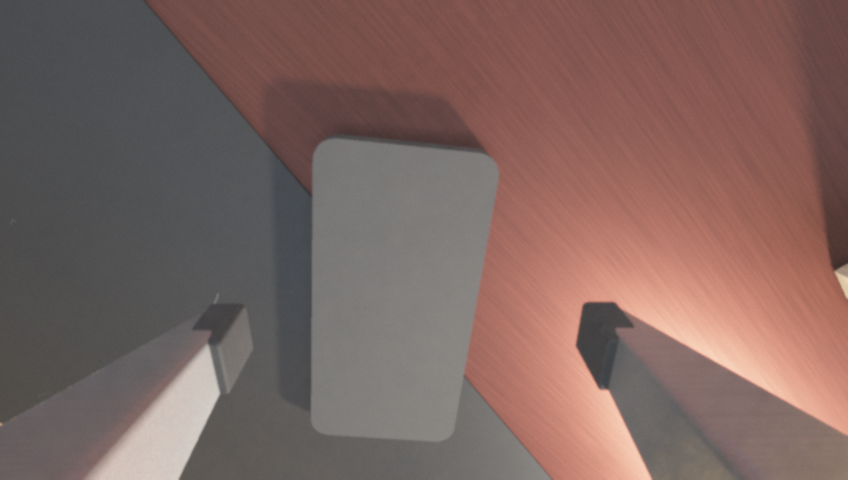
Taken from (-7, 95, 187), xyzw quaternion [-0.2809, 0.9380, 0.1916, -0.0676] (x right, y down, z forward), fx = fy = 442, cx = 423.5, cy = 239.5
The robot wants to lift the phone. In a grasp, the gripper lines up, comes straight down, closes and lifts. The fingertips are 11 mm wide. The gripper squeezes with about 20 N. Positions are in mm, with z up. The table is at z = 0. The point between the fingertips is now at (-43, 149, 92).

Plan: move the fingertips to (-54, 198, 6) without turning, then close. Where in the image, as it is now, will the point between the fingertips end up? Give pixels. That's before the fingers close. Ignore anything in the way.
(377, 304)

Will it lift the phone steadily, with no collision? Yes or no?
No
